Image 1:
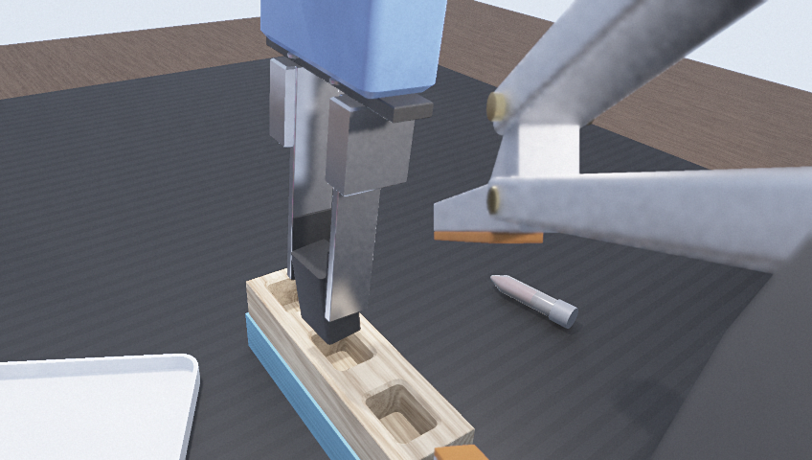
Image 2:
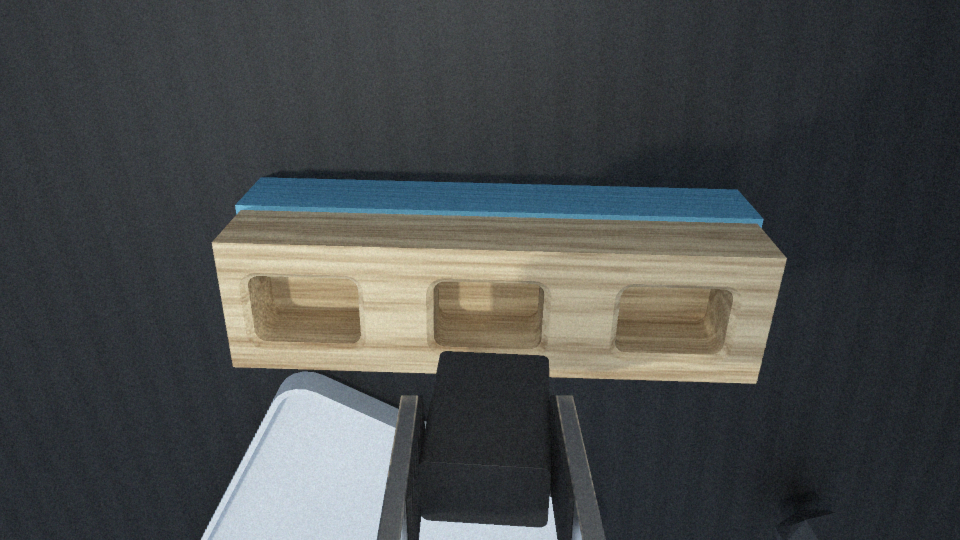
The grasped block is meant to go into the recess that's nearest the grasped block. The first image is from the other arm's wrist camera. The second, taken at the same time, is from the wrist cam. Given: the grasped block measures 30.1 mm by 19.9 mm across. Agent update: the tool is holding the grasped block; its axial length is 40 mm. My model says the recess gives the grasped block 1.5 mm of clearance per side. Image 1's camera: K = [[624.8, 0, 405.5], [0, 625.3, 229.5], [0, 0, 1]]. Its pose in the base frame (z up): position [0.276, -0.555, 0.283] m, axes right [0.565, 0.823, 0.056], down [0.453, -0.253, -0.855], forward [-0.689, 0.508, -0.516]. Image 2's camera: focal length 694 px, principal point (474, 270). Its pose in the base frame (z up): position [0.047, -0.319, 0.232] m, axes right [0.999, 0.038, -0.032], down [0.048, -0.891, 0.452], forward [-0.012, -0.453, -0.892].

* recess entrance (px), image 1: (341, 343)
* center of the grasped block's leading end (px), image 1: (330, 322)
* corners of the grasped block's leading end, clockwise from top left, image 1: (299, 315), (332, 300), (362, 329), (328, 346)
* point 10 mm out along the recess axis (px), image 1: (341, 329)
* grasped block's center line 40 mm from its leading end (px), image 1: (322, 258)
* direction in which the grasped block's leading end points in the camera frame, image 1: [0.04, 0.85, 0.52]
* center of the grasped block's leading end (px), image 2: (493, 381)
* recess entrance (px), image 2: (487, 319)
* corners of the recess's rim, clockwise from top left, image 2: (432, 284), (545, 287), (540, 353), (433, 349)
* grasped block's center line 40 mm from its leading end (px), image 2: (483, 494)
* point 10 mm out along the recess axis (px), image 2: (487, 337)
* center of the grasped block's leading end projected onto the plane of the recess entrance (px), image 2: (494, 342)
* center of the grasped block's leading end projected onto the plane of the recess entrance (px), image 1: (330, 351)

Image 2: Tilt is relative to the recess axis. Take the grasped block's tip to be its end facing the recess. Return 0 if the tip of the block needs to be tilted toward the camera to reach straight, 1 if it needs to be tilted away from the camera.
1

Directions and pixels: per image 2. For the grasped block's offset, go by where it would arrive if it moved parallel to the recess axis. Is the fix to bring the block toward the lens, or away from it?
Toward the lens, 8.1 mm.

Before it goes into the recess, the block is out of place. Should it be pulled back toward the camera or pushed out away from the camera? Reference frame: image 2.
Pulled back

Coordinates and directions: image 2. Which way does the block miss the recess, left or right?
right

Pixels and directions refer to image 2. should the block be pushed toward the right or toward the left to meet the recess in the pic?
toward the left

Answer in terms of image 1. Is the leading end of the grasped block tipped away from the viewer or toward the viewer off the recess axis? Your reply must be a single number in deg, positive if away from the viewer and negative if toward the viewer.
0

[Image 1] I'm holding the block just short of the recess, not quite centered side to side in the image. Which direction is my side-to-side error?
Leftward.

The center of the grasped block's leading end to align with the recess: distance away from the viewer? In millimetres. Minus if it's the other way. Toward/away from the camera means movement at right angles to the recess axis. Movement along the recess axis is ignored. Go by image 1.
+5.9

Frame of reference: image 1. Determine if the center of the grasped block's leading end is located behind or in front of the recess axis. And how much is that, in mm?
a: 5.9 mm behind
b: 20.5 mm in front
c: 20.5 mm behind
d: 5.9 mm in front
d
